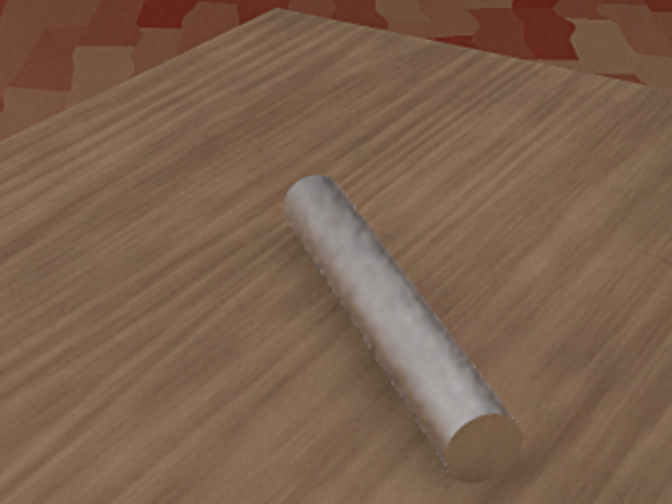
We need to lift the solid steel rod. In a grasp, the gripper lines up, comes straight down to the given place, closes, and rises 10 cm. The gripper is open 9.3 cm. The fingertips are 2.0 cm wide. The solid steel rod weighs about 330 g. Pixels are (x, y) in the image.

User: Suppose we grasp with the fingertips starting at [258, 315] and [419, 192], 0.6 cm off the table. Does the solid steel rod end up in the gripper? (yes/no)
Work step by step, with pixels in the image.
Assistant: Way in: clear.
The fingers overlap it by 1.4 cm from their tips.
Width at the pads: 4.3 cm
Once gripped, the pads press on it head-on.
Weight: about 330 g
Center of mass: [386, 307], 4.1 cm horizontally from the middle of where it's gripped
The pads can hold that.
Answer: yes
